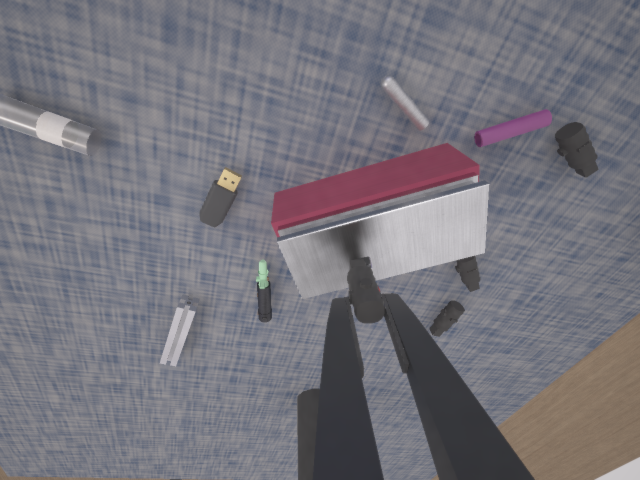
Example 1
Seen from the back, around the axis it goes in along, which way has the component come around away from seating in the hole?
Clockwise
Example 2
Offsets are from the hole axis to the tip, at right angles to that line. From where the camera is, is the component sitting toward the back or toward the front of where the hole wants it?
front
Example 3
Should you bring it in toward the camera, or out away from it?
Out away from it
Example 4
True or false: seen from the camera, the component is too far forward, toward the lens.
True
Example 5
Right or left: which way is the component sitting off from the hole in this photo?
left
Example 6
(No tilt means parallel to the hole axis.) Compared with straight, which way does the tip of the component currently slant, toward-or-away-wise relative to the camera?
Away from the camera
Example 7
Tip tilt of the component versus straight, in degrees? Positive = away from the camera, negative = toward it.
+6°
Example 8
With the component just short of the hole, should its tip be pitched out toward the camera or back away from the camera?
Out toward the camera
